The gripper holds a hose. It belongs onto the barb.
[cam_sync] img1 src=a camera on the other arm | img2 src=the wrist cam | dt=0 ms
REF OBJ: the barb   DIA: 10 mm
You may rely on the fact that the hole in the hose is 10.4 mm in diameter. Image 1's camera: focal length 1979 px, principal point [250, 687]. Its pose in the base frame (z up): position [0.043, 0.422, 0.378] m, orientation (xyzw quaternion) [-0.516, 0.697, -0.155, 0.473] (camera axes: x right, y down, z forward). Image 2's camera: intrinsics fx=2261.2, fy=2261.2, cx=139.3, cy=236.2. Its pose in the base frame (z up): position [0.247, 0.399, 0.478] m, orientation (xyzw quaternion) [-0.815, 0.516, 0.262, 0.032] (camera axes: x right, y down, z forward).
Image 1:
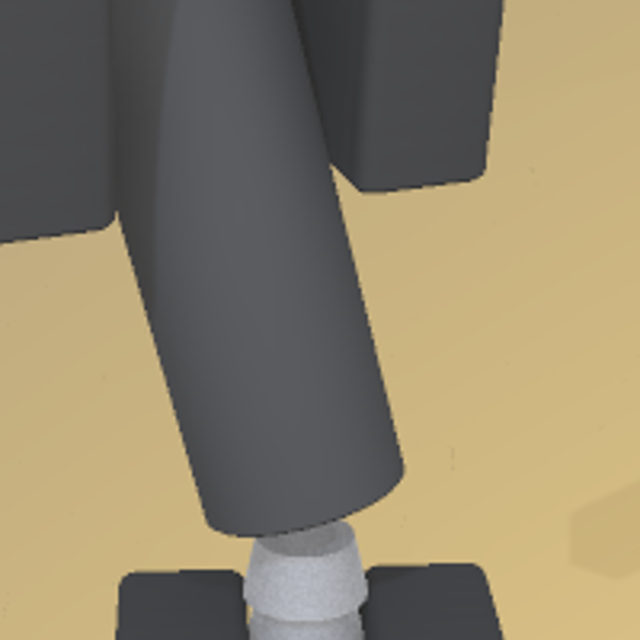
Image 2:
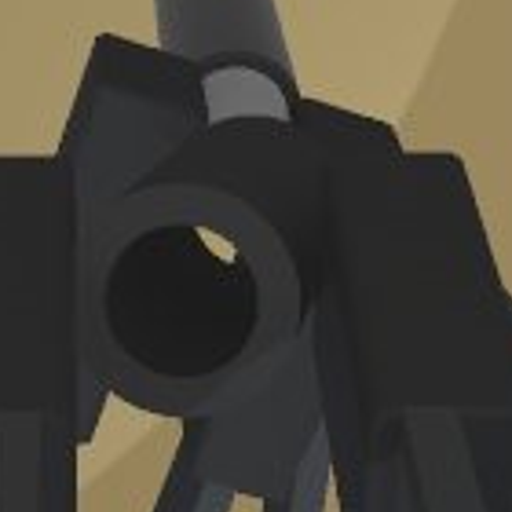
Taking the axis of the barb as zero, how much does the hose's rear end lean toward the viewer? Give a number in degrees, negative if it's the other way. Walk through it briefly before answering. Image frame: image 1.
If it were straight, the hose would be seen about 64° from end-on
It's seen about 72° from end-on
Its rear end leans 72 - 64 = 8° away from the viewer, so its leading end points toward the viewer
Answer: -8
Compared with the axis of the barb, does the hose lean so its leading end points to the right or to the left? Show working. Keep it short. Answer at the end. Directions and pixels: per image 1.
Leading end at [305, 496]
30 mm back along its center line: [202, 110]
If it were straight, that would be at [305, 107]
The difference has a component of 104.6 px to the left
At about 14.16 px/mm, that's 104.6 / 14.16 = 7.4 mm
Its rear end leans asin(7.4 / 30) = 14° that way, so its leading end points to the right
Answer: Right
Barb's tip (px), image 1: [305, 534]
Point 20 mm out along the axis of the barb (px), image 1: [305, 289]
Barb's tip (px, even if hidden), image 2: [249, 195]
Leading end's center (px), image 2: [253, 207]
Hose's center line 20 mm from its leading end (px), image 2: [223, 247]
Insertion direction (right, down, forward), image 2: [-0.02, -0.37, 0.93]
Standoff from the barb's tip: 3.2 mm
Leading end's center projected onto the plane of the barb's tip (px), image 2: [250, 194]
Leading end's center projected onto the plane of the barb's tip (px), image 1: [305, 533]
